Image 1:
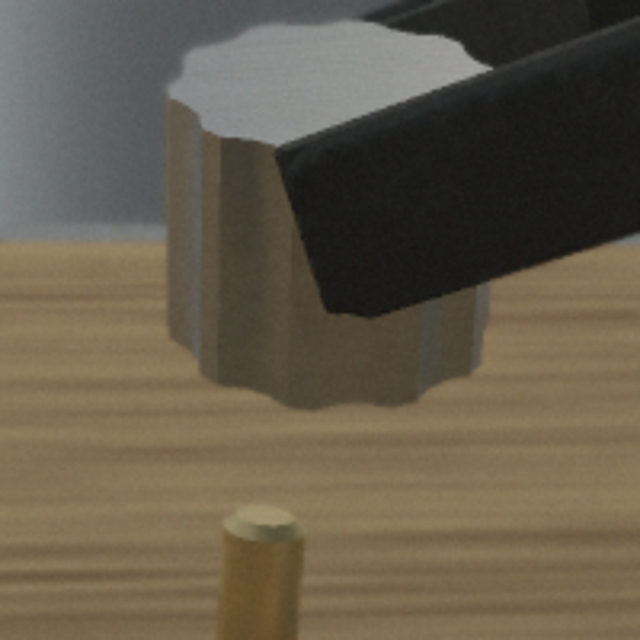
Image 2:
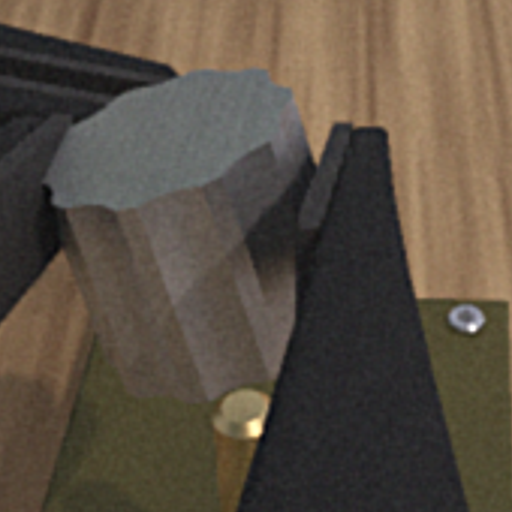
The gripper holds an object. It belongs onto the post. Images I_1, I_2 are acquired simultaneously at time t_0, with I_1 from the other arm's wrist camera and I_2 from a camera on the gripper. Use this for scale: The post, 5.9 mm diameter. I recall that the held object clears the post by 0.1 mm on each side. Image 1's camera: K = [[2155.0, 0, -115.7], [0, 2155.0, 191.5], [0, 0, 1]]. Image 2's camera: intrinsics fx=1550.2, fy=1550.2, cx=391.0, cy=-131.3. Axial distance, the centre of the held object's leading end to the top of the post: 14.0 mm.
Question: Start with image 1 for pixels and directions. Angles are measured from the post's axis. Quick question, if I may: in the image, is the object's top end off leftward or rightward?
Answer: It is off 2° leftward.
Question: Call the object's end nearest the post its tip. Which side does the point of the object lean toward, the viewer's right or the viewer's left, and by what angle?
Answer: The viewer's right, 2°
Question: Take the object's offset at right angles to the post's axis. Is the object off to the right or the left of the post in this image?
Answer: The right
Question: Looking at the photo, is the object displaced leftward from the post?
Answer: No
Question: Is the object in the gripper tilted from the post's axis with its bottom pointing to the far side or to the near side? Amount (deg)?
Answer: 16 degrees to the far side
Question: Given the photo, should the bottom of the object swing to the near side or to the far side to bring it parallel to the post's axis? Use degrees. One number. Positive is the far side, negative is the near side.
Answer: -16
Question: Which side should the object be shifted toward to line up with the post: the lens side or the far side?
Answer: the lens side
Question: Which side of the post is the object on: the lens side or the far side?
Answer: the far side
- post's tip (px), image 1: [265, 515]
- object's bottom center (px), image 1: [326, 326]
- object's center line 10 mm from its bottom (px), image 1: [331, 199]
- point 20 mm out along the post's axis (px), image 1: [285, 241]
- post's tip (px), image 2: [243, 406]
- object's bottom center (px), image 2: [231, 316]
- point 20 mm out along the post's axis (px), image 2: [232, 236]
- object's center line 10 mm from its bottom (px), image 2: [196, 219]
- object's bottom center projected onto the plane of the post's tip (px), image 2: [239, 434]
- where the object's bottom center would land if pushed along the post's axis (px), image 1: [311, 516]
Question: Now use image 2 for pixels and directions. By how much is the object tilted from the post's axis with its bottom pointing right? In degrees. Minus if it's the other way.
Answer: 14
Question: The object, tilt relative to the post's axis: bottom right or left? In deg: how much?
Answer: 14 degrees right
